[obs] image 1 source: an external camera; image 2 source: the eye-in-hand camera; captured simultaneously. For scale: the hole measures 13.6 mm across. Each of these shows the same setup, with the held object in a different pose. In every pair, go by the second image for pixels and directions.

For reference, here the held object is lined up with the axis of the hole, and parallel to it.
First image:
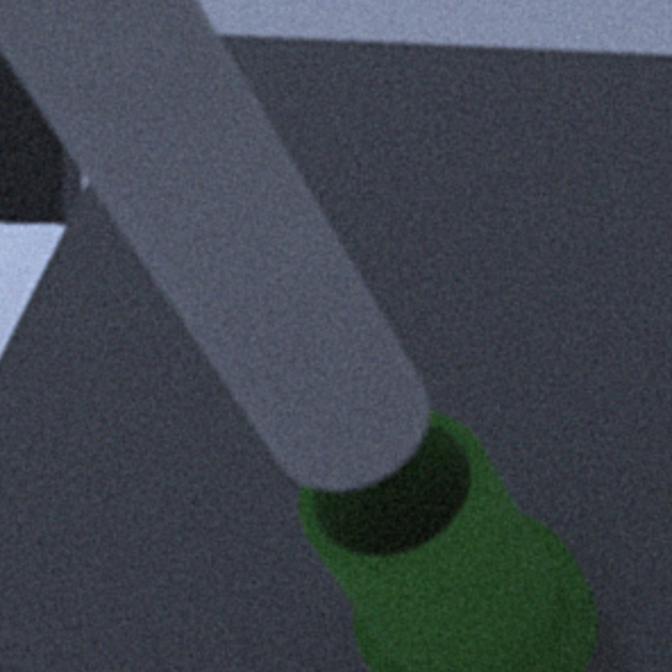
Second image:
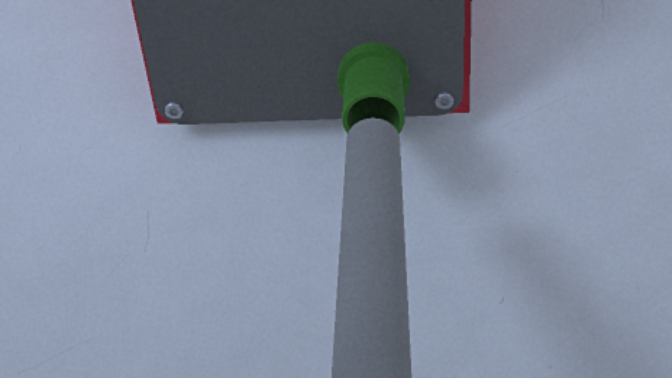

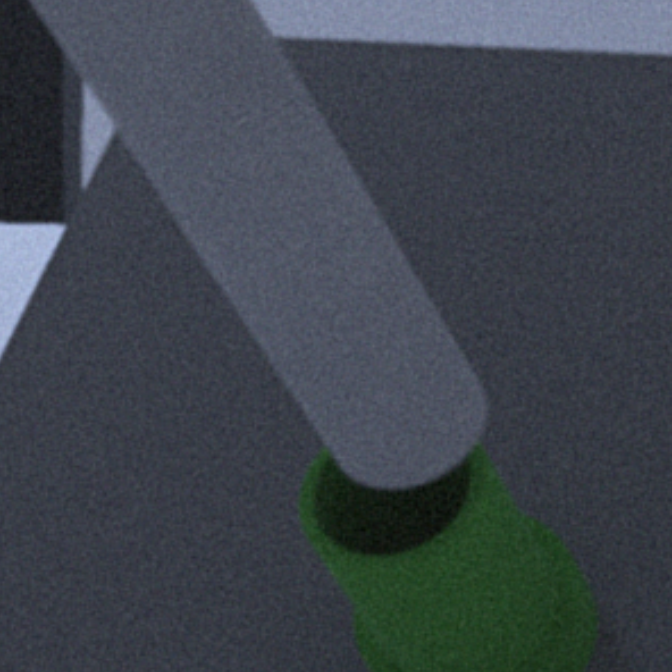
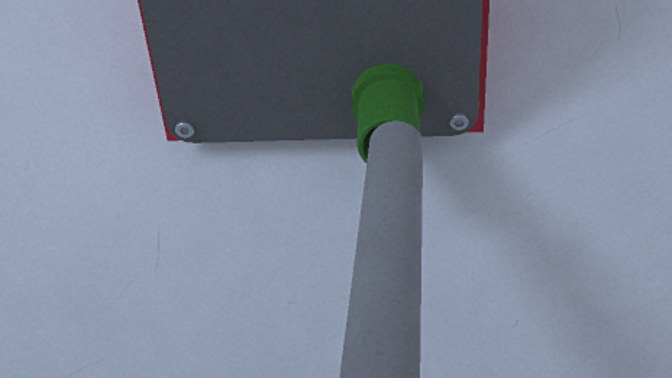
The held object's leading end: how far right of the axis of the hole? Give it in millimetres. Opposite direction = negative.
+1.8
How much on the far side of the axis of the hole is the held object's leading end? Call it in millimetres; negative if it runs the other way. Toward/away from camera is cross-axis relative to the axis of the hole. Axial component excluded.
-3.8
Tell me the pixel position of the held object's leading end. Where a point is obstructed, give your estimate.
(396, 144)
